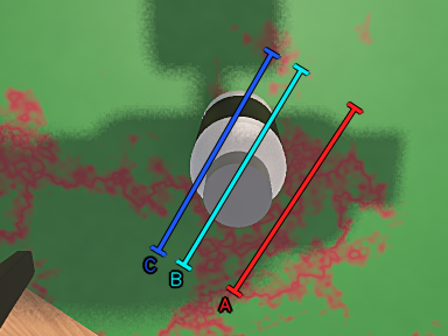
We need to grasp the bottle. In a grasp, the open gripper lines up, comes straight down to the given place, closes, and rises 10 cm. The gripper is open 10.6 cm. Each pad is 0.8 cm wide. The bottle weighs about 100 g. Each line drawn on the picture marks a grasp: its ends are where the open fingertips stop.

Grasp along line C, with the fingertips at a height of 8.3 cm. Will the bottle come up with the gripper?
No
